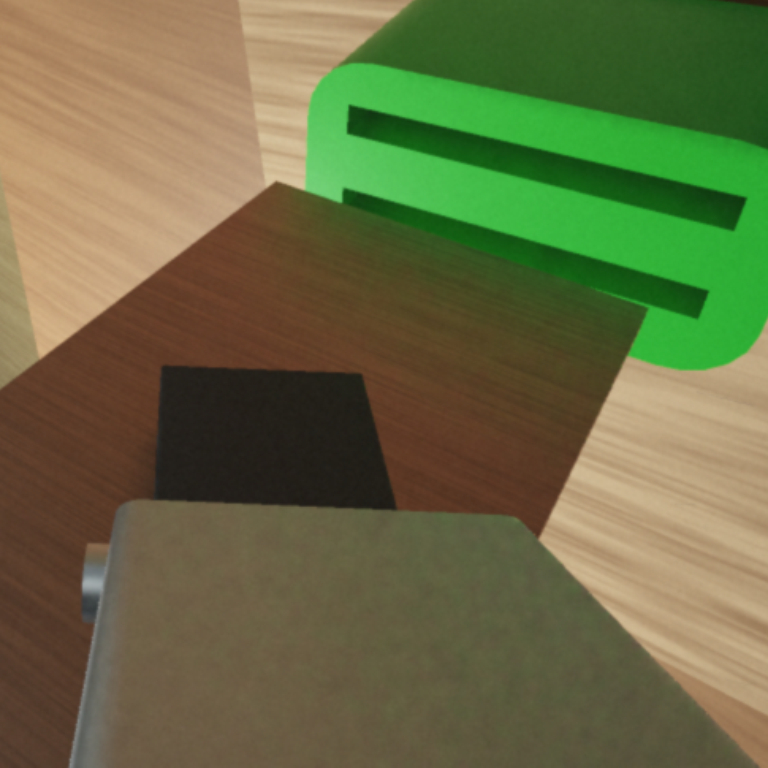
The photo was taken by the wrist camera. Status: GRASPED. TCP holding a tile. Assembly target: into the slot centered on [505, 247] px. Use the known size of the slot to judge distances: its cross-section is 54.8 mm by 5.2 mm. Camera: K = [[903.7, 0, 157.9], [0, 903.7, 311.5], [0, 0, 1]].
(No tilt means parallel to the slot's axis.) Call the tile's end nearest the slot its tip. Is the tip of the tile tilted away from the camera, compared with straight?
Yes

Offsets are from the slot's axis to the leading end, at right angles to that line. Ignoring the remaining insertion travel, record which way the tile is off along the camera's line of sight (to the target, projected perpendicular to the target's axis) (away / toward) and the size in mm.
Toward, 4.7 mm

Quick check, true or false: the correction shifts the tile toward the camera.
False

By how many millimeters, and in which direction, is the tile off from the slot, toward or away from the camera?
4.7 mm toward the camera

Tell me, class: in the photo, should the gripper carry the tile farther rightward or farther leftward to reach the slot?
It should carry it farther rightward.

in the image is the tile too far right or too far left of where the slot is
too far left

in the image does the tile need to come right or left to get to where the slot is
right

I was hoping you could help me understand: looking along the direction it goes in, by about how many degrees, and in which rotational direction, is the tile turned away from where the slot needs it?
2° clockwise

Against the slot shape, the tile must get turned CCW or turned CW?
CCW
